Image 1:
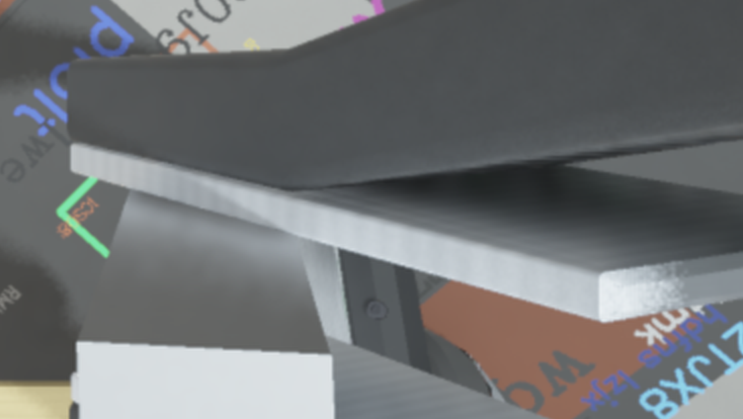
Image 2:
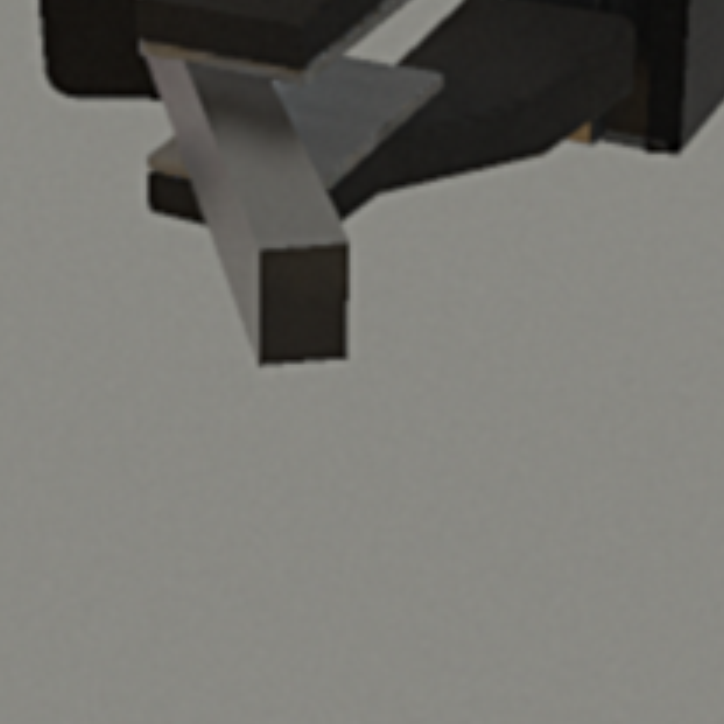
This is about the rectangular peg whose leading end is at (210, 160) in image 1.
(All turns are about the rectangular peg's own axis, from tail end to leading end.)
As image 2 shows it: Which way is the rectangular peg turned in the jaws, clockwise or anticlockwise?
Clockwise
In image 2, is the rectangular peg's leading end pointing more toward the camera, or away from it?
Toward
